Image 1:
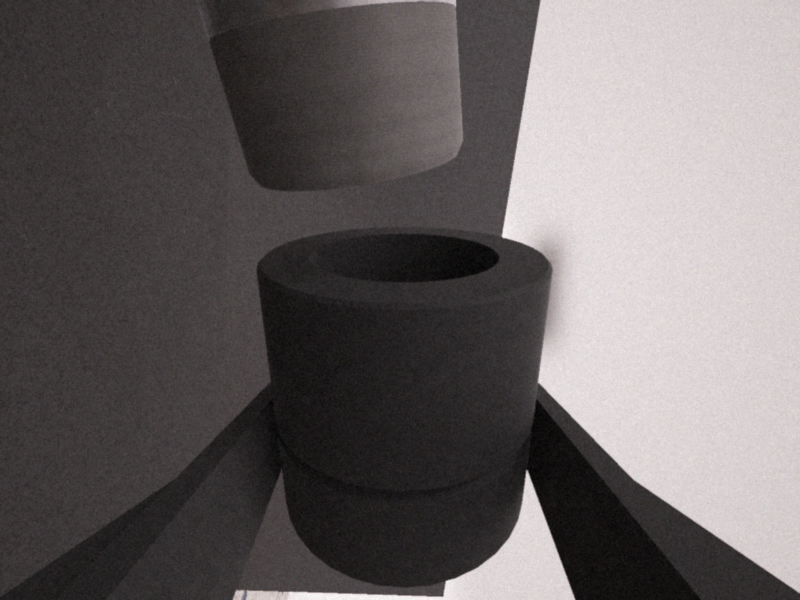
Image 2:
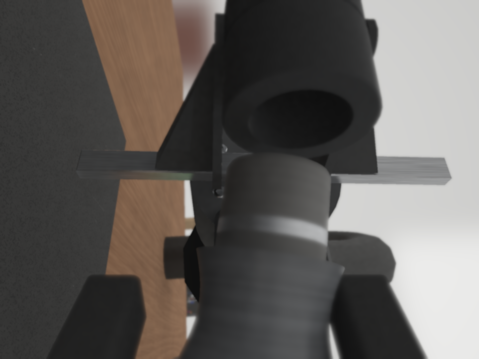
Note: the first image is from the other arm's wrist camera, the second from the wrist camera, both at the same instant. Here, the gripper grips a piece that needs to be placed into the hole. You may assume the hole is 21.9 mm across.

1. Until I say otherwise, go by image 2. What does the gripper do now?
Tilt the piece's rear end 9° right and 7° towards the camera, pivoting on its tip. Move the piece 5 mm right and 2 mm towards the camera. Then guide it straight in.

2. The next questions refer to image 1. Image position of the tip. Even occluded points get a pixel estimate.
(358, 162)

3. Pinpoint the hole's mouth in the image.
(404, 252)

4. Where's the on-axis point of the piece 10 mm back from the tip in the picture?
(338, 50)

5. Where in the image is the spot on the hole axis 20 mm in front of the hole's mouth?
(404, 59)

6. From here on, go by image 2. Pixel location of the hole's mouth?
(300, 122)

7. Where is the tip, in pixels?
(278, 171)

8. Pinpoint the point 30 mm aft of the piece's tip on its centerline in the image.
(261, 325)

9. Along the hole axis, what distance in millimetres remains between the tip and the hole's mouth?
10 mm

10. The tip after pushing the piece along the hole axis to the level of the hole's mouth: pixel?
(276, 130)

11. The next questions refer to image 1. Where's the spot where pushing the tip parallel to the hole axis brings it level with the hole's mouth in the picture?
(362, 259)
